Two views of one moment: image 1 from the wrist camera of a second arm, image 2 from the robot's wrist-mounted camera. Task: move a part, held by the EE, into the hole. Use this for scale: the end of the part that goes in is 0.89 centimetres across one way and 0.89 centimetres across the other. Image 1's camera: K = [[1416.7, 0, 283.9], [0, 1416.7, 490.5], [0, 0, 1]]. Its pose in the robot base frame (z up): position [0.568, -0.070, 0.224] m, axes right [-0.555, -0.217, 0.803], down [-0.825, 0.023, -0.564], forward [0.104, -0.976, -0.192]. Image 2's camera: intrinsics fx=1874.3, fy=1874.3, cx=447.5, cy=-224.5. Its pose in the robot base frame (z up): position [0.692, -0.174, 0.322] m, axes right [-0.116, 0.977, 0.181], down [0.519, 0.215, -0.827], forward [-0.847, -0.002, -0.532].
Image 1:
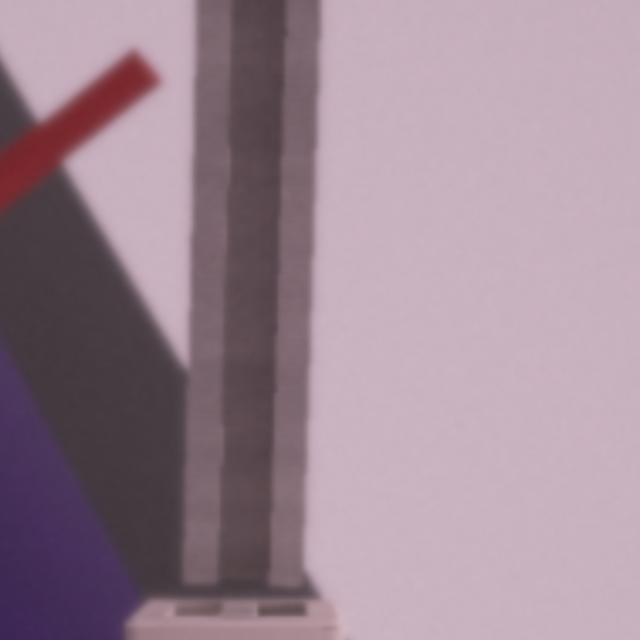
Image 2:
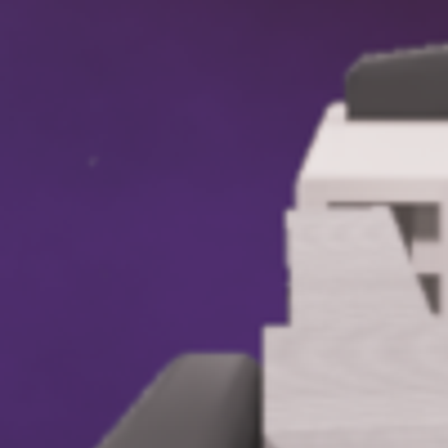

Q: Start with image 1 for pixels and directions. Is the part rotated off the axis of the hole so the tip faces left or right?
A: left
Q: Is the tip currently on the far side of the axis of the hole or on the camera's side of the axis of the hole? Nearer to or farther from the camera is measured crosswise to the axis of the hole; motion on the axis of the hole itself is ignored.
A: far side
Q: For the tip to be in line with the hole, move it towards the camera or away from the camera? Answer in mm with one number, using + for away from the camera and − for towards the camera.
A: -4.0
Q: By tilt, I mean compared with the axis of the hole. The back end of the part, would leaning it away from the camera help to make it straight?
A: Yes
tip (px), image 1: (244, 575)
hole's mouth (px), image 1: (237, 609)
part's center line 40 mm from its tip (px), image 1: (258, 38)
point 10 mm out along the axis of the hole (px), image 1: (237, 474)
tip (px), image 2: (338, 259)
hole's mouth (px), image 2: (384, 258)
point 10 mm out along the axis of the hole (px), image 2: (380, 283)
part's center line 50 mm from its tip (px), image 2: (367, 409)
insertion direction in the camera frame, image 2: [-0.01, 0.04, 1.00]
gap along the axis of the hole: 2.2 mm
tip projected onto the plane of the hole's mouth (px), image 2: (339, 254)
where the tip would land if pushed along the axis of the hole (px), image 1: (244, 603)
